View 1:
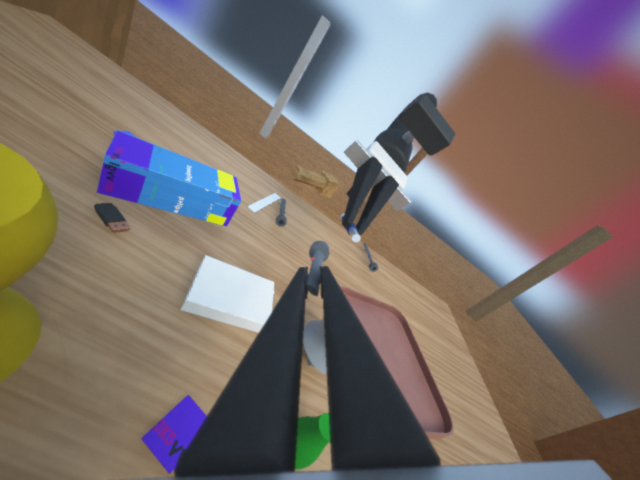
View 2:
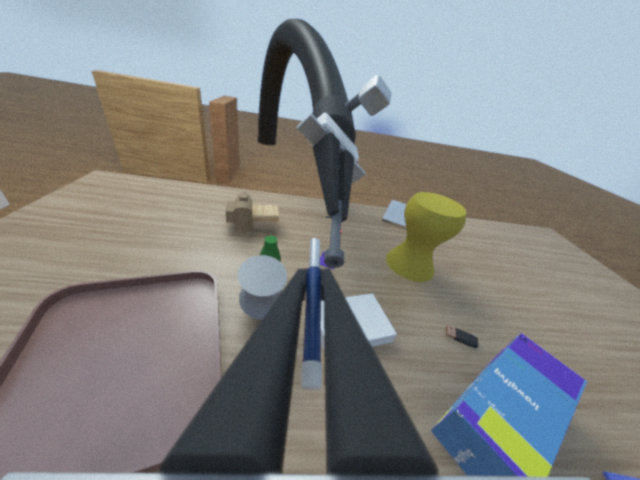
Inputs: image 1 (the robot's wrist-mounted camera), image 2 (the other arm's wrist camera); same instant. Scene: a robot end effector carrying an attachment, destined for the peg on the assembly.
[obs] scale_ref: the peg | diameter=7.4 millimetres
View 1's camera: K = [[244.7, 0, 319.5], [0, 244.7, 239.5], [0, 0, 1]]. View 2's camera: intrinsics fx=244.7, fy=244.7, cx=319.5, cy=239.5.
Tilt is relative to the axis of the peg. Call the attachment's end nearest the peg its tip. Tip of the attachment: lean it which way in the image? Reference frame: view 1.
Left
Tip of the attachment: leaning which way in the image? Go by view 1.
Right
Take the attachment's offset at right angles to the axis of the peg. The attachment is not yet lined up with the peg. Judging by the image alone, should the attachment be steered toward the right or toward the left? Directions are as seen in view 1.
Toward the right
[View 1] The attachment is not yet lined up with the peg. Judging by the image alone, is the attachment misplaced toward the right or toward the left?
Toward the left
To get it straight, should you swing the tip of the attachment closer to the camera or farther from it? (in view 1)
closer
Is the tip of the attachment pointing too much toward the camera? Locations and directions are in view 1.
No
